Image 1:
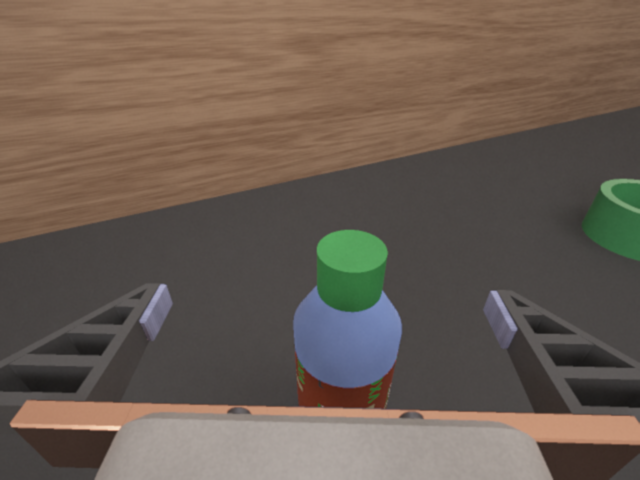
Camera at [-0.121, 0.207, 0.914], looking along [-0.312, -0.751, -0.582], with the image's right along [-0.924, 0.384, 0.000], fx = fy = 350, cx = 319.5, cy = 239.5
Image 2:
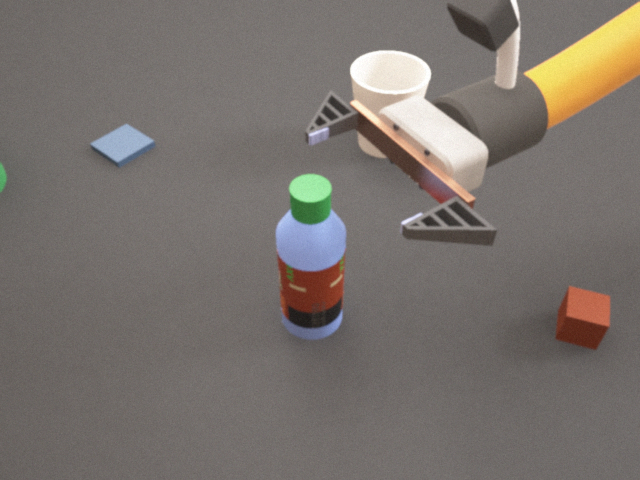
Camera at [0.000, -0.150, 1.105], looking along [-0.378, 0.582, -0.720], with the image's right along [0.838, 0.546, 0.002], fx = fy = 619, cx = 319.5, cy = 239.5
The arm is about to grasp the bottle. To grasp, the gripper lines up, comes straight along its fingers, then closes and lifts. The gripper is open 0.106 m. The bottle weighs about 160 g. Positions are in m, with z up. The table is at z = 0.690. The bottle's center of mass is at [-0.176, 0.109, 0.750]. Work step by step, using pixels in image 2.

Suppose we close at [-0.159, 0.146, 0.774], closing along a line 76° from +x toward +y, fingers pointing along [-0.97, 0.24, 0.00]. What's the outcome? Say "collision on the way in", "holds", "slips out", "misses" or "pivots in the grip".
Open fingertips: [304, 260] and [402, 192]
Their height above the table: 0.084 m
Way in: a finger hits the bottle at [316, 274].
Answer: collision on the way in
